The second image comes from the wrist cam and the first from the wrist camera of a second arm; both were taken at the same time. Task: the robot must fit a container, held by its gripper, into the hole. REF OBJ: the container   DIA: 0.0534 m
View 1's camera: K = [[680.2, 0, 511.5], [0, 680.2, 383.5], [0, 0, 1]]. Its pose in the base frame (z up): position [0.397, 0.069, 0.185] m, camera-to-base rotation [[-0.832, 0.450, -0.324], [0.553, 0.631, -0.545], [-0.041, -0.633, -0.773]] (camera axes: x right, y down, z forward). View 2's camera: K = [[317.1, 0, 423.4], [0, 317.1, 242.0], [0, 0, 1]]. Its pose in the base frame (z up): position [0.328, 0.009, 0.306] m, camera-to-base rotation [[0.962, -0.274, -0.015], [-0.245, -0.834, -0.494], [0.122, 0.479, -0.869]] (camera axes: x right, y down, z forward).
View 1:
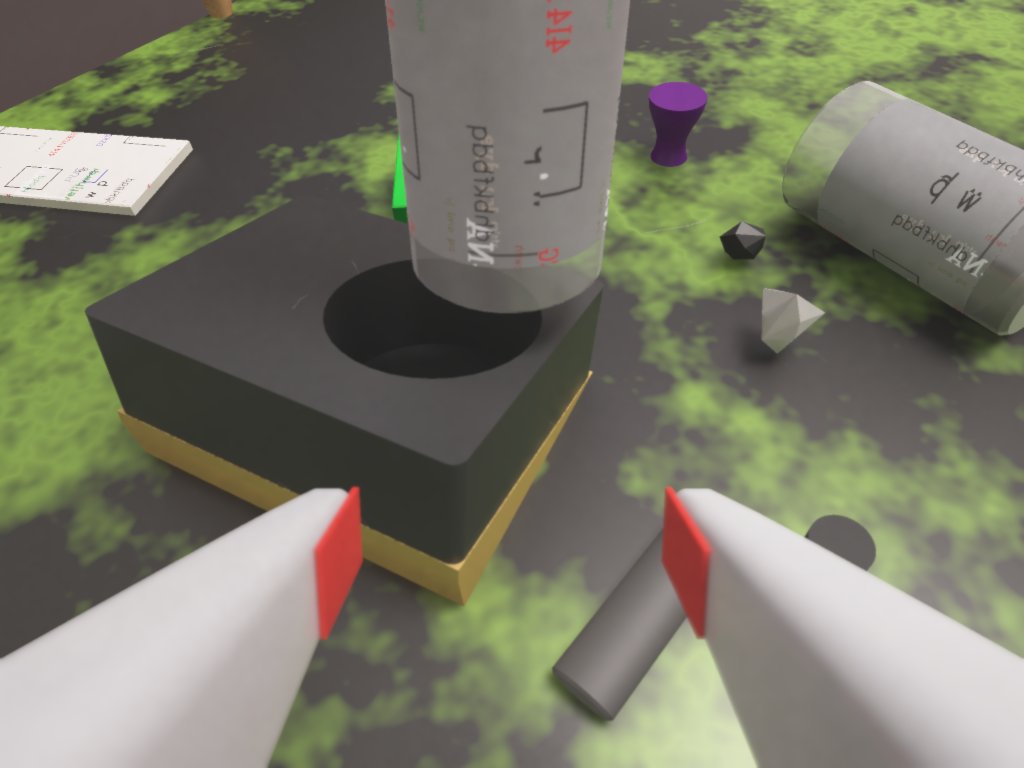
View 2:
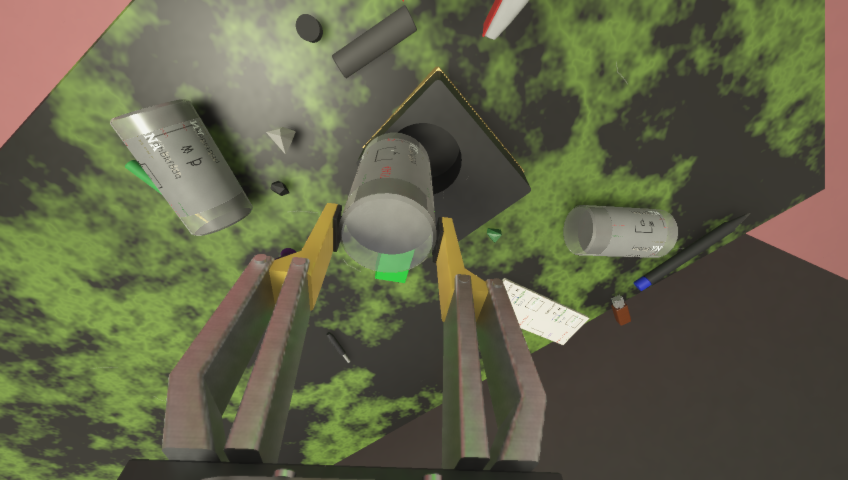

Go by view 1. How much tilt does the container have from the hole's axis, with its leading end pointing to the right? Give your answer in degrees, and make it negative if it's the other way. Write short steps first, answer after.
Leading end at [507, 262]
50 mm back along its center line: [507, 78]
If it were straight, that would be at [519, 76]
The difference has a component of 11.9 px to the left
At about 4.2 px/mm, that's 11.9 / 4.2 = 2.8 mm
Its rear end leans asin(2.8 / 50) = 3° that way, so its leading end points to the right
=> 3
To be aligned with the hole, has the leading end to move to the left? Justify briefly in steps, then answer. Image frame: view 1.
Leading end at [507, 262], hole at [434, 311]
Gap along the axis ≈ 14.9 mm
Pushed straight in, it lands at [504, 307]
Its miss has a component of 70.1 px to the right
Scale that way ≈ 3.39 px/mm
Offset = 70.1 / 3.39 = 20.7 mm
=> Yes
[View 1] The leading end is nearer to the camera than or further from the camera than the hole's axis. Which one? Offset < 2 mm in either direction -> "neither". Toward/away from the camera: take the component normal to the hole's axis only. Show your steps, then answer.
View 1: leading end at [507, 262], hole at [434, 311]
View 2: leading end at [396, 165], hole at [423, 162]
Let g be the gap along the axis, d the offset away from view 1's camera, and s the offset to the right in view 1
s ≈ 20.7 mm
In view 1 it looks 13.7 mm out along the axis: 0.84 g + 0.54 d - 0.03 s = 13.7
In view 2 it looks 5.2 mm out along the axis: 0.4 g + 0.89 d - 0.19 s = 5.2
Solving: g = 14.7 mm, d = 3.7 mm
=> Further
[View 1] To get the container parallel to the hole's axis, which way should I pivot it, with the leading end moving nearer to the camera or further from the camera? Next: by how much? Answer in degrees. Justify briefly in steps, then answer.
Leading end at [507, 262]
50 mm back along its center line: [507, 78]
If it were straight, that would be at [519, 76]
The difference has a component of 2.2 px nearer to the camera
At about 1.2 px/mm, that's 2.2 / 1.2 = 1.8 mm
Its rear end leans asin(1.8 / 50) = 2° that way, so its leading end points further from the camera
=> 2° nearer
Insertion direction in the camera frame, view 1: [-0.06, 0.78, 0.63]
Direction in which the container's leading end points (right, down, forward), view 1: [-0.01, 0.75, 0.66]
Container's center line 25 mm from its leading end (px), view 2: [394, 179]
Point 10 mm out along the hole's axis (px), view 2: [422, 167]
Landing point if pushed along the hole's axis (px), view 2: [398, 158]
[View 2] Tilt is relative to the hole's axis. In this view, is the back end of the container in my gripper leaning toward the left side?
No
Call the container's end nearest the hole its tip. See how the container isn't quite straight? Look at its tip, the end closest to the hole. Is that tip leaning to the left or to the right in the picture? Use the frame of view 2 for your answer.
Left
